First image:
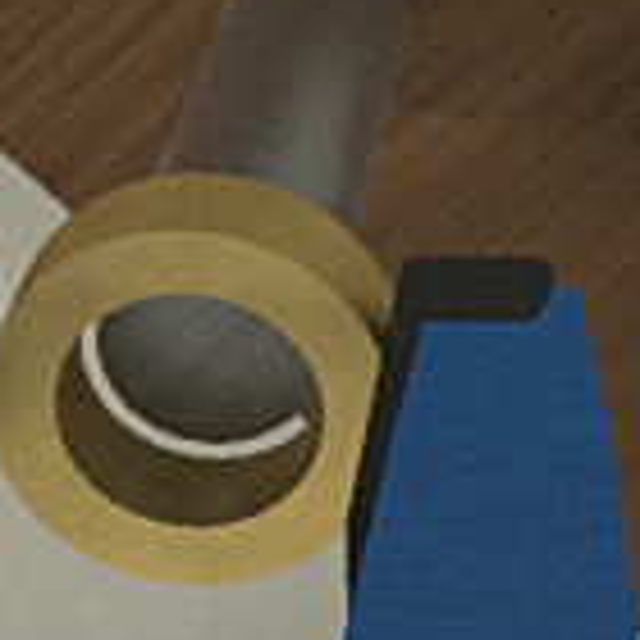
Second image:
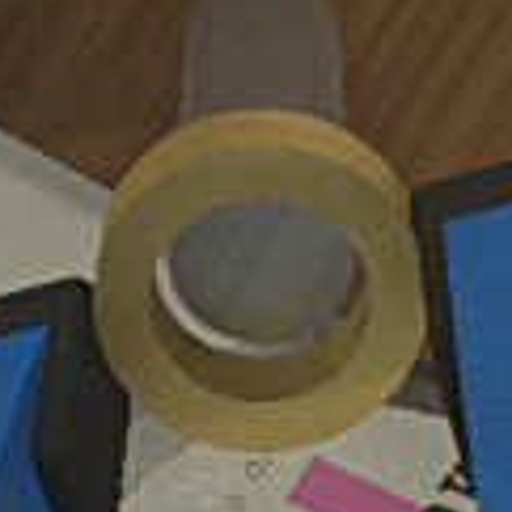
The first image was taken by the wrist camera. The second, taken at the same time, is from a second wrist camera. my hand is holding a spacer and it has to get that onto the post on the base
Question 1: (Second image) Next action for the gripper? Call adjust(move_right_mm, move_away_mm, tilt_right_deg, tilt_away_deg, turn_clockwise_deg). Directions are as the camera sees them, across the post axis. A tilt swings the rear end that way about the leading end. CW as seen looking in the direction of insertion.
adjust(0.0, -0.1, 0, 0, 0)
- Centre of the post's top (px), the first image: (210, 345)
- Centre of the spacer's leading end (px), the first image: (211, 346)
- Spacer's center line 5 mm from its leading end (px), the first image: (194, 396)
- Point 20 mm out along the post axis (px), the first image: (137, 569)
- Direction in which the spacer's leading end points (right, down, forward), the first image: [0.01, -0.36, 0.93]
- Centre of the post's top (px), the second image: (261, 257)
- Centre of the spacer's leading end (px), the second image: (260, 260)
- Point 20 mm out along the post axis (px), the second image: (260, 398)
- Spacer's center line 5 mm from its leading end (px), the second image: (260, 292)
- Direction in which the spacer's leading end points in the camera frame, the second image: [0.01, -0.40, 0.92]
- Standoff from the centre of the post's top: 0.1 mm
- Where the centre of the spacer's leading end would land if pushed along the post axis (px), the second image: (260, 259)
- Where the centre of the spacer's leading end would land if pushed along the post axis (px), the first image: (211, 344)
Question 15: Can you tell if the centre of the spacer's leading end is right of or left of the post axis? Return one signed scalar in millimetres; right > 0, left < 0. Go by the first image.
0.0
